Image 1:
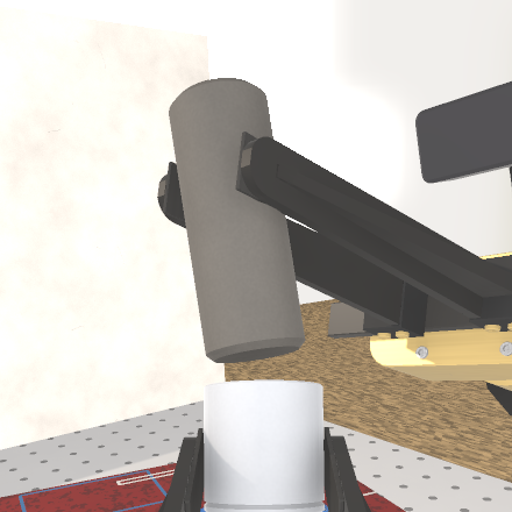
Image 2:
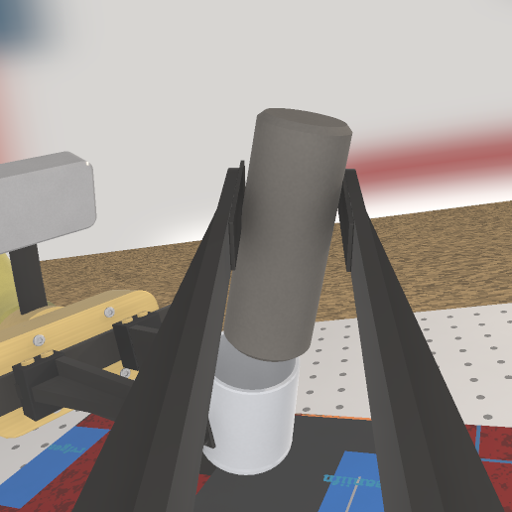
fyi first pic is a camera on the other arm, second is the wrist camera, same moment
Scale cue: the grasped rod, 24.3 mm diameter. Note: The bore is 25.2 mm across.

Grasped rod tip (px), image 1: (256, 355)
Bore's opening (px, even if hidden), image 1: (263, 386)
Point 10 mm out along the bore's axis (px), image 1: (262, 343)
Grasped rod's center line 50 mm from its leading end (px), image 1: (225, 152)
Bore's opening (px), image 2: (251, 356)
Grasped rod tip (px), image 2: (266, 338)
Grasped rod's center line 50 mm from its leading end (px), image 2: (297, 165)
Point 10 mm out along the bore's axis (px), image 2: (253, 327)
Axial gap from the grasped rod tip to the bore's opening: 8 mm
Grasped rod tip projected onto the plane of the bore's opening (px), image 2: (264, 362)
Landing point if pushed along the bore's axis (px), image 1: (256, 387)
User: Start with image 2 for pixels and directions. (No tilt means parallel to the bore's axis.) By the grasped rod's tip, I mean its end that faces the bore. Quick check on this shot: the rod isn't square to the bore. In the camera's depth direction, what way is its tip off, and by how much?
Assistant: Toward the camera, 6.7°
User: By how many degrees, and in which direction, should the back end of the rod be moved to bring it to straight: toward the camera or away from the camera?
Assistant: 6.7°, toward the camera
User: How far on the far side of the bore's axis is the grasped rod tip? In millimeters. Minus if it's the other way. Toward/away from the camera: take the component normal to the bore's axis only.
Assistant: -2
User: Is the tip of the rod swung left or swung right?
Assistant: It's swung left.
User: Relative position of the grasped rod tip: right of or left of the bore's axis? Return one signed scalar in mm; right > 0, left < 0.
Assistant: 4
